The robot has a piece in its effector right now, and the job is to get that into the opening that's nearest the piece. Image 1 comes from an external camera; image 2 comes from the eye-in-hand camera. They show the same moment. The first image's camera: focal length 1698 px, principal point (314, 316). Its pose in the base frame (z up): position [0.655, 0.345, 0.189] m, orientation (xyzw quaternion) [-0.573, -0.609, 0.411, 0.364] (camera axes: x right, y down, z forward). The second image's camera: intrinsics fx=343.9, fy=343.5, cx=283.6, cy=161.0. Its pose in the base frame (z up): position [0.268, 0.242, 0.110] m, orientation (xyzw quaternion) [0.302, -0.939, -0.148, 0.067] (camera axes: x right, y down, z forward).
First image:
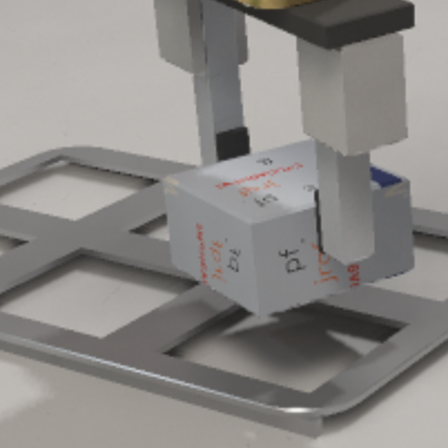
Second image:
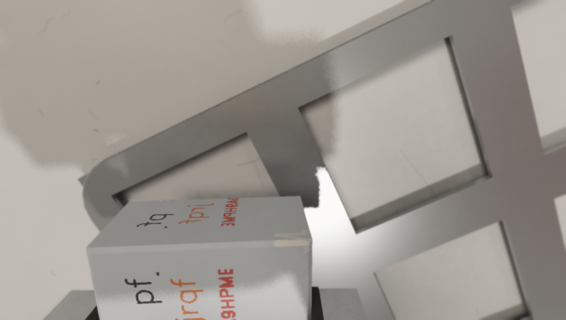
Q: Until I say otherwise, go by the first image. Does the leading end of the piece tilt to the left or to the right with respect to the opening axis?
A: Right

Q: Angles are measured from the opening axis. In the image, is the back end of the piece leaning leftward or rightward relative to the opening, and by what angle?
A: Leftward, 3°

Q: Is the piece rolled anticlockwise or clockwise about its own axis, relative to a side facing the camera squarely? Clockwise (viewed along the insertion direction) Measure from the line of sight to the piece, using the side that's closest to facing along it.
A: Anticlockwise

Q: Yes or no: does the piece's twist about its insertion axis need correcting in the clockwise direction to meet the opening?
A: No

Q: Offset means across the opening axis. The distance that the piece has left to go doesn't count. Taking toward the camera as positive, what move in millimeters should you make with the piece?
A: 6.4 mm

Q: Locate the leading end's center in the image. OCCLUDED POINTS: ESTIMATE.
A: (291, 269)

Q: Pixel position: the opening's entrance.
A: (283, 337)

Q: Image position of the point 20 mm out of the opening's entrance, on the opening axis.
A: (280, 266)

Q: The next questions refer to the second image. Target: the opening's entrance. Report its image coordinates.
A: (214, 226)

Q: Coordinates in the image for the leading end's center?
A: (221, 270)

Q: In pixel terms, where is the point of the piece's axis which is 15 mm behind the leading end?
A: (214, 304)

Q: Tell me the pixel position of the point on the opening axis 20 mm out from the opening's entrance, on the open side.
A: (203, 261)

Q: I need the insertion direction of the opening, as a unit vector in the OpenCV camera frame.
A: [-0.04, -0.32, 0.95]

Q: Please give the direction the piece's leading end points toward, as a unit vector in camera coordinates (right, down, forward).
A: [-0.06, -0.28, 0.96]

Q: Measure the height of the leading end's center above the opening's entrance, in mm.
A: 16.6 mm

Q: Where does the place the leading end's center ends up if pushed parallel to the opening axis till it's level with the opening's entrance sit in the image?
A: (227, 240)

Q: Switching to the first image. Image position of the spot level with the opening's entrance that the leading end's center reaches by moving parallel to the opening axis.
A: (293, 327)

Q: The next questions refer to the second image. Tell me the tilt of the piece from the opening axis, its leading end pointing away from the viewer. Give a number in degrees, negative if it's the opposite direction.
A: 3

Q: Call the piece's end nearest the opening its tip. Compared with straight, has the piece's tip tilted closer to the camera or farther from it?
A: Farther from the camera.
